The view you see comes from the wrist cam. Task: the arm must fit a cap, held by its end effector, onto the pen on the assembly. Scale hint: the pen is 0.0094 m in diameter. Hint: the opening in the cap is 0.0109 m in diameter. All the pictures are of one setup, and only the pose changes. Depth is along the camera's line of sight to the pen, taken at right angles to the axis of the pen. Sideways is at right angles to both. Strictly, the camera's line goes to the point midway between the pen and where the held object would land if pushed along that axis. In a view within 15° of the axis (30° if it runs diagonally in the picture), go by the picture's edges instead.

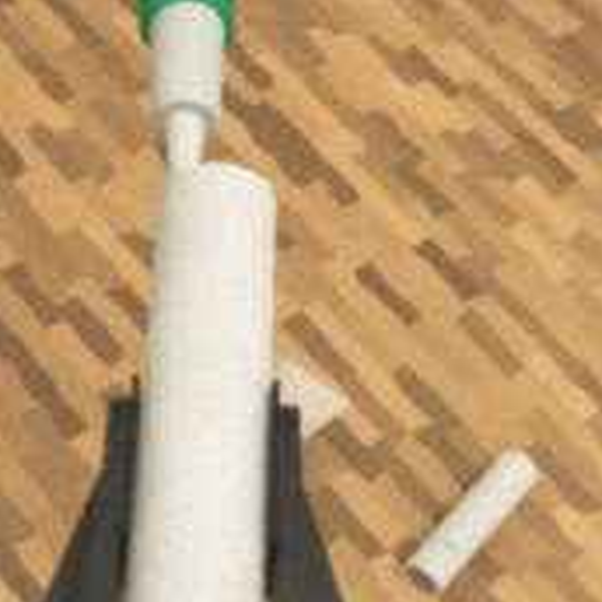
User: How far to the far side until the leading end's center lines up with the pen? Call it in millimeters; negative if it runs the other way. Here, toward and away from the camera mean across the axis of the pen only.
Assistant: 0.8

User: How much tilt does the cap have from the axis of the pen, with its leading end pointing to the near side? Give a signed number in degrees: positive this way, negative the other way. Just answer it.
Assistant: 1
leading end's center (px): (217, 201)

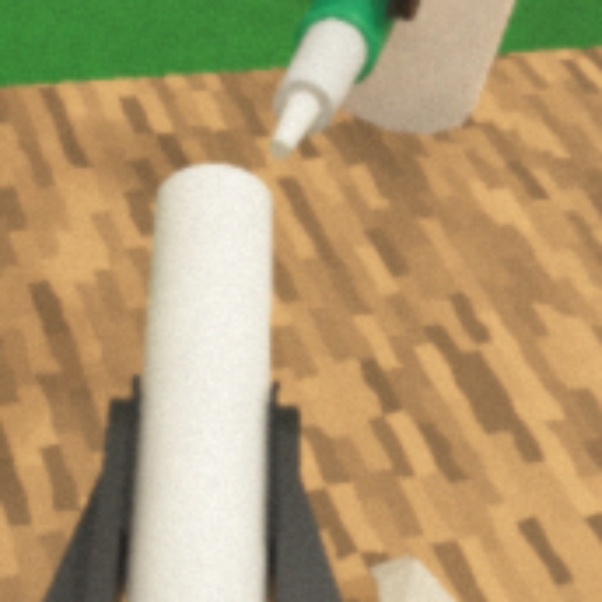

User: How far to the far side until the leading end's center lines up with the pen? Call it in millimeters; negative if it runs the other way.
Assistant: 5.0

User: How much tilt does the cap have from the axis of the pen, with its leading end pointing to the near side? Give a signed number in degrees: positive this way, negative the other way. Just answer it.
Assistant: 7
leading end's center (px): (213, 202)

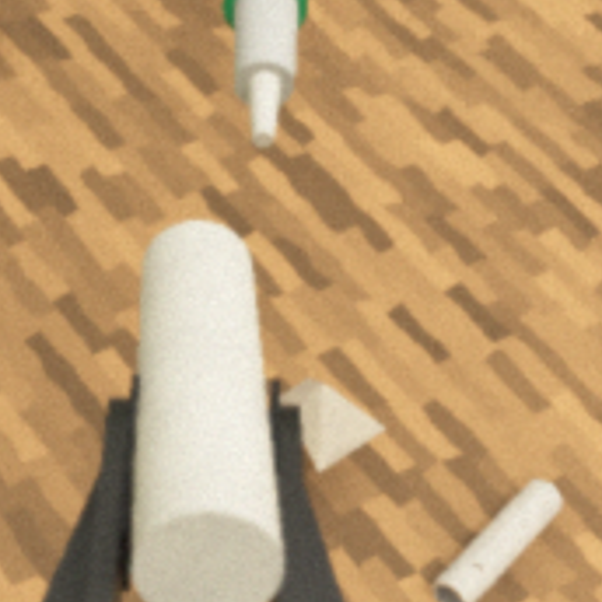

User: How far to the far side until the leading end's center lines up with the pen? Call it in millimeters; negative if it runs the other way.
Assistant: 1.7

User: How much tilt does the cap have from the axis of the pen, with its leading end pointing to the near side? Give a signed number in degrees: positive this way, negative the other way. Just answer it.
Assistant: -19
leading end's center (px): (196, 269)

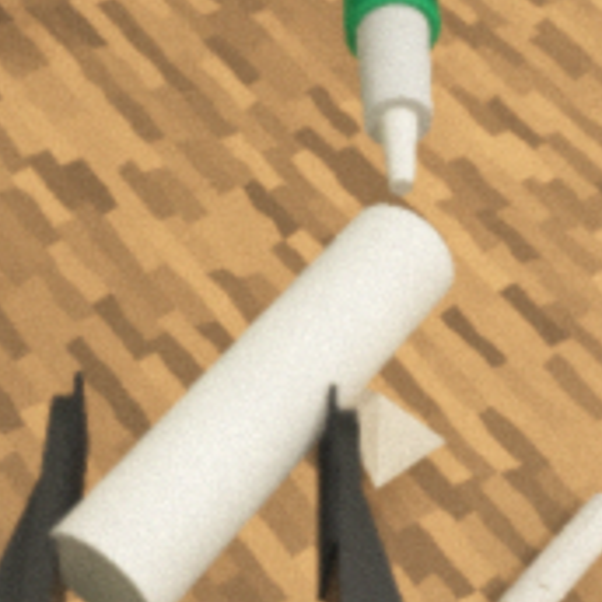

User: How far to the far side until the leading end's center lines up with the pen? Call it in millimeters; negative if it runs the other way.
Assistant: 0.2

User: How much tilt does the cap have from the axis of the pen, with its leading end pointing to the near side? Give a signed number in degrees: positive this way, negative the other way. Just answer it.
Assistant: -9
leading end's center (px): (402, 253)

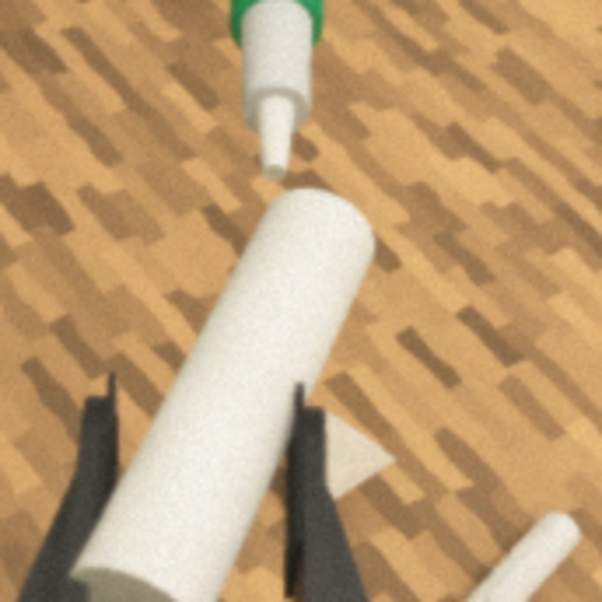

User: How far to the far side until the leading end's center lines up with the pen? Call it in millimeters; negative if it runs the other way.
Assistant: -1.5

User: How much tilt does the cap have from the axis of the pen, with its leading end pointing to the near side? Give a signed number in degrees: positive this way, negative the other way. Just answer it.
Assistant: -4
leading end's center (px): (319, 233)

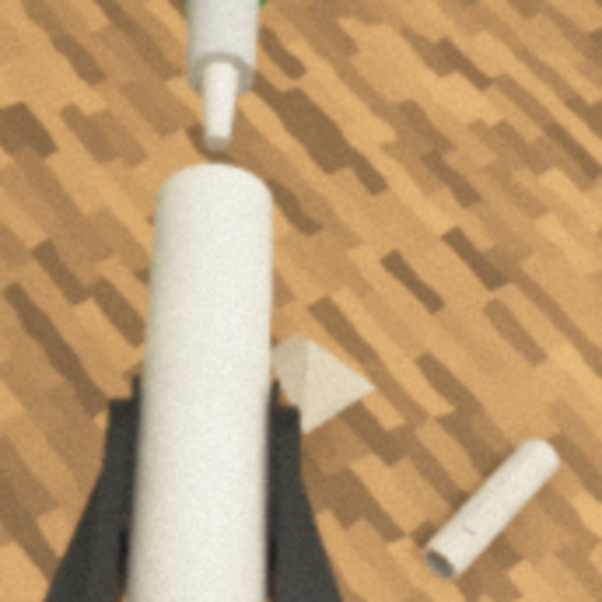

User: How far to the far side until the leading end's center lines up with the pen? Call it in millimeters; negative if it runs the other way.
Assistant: 0.0

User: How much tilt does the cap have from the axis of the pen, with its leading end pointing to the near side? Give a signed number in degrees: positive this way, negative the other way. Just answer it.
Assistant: 0
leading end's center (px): (213, 202)

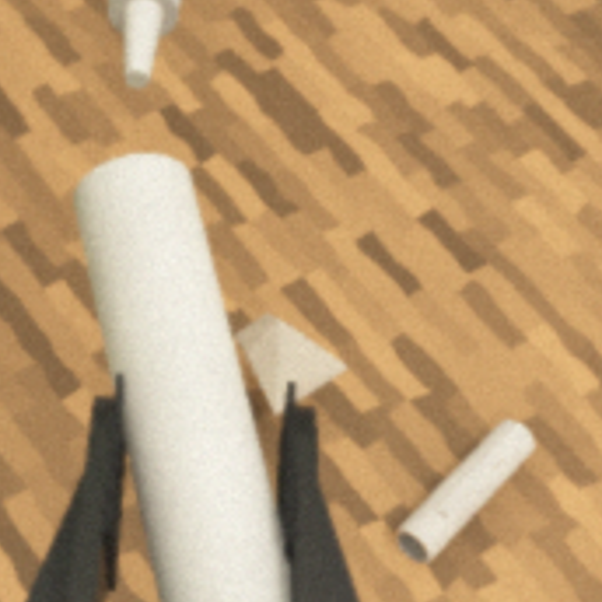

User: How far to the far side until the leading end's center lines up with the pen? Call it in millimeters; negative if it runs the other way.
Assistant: -5.0

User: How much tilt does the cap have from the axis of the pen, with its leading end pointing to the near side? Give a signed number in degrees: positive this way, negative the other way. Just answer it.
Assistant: 6
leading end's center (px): (131, 189)

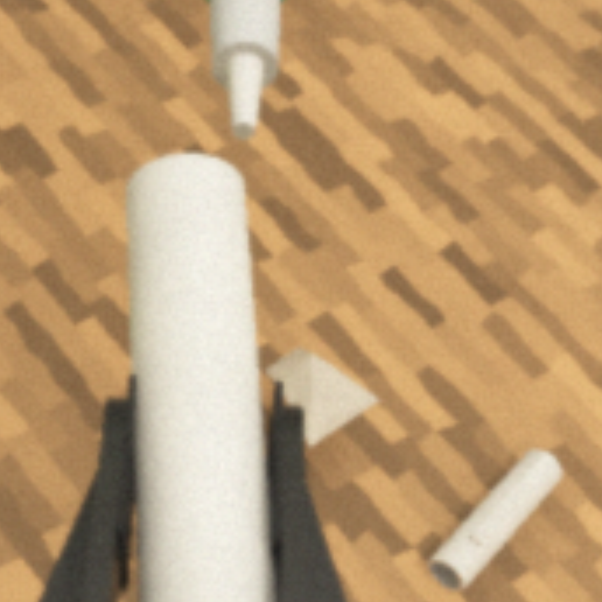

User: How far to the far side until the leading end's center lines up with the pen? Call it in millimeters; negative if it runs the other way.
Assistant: 2.9

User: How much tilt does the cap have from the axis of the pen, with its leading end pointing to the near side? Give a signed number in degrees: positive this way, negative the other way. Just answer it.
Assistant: 7
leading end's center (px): (184, 188)
